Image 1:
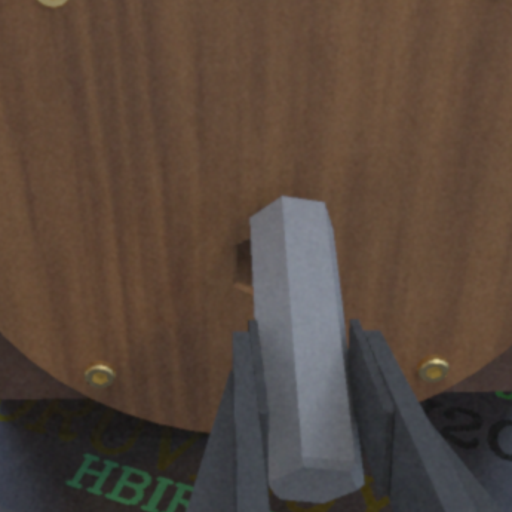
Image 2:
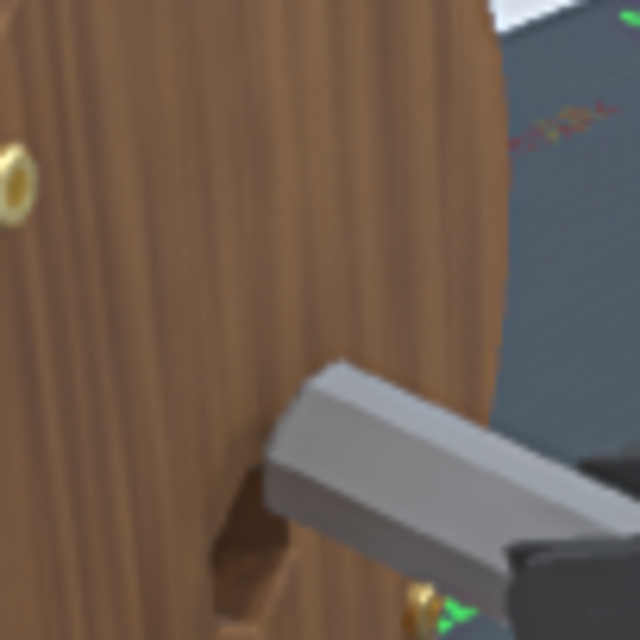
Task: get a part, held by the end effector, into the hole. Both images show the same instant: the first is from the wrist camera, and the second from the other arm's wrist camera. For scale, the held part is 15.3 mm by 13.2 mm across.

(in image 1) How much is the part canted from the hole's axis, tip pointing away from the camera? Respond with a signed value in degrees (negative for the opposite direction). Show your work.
Tip at [291, 219]
50 mm back along its center line: [314, 485]
If it were straight, that would be at [324, 431]
The difference has a component of 62.7 px further from the camera
At about 4.84 px/mm, that's 62.7 / 4.84 = 13.0 mm
Its back end leans asin(13.0 / 50) = 15° that way, so its tip points nearer to the camera
=> -15
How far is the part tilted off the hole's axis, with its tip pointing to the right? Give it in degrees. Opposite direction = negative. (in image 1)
3
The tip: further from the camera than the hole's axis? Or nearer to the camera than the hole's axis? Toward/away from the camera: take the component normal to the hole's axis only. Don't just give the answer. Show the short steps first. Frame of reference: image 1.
Image 1: tip at [291, 219], hole at [277, 265]
Image 2: tip at [294, 430], hole at [256, 550]
Let g be the gap along the axis, d the offset away from image 1's camera, and s the offset to the right in image 1
s ≈ 3.7 mm
In image 1 it looks -7.8 mm out along the axis: 0.61 g + 0.8 d - 0.01 s = -7.8
In image 2 it looks 0.9 mm out along the axis: 0.9 g + 0.3 d + 0.3 s = 0.9
Solving: g = 4.0 mm, d = -12.8 mm
=> nearer
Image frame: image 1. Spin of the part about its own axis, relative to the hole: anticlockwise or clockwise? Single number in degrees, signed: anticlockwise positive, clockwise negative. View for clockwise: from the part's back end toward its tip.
16
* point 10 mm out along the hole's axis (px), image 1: [281, 298]
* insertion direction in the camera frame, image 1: [0.01, -0.59, 0.81]
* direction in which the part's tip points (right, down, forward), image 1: [0.01, -0.78, 0.62]
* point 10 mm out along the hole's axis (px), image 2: [349, 572]
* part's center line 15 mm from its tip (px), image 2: [435, 498]
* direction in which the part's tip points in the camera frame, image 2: [-0.86, -0.40, 0.31]
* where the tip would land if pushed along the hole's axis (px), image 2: [256, 421]
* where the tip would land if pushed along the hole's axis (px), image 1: [289, 207]
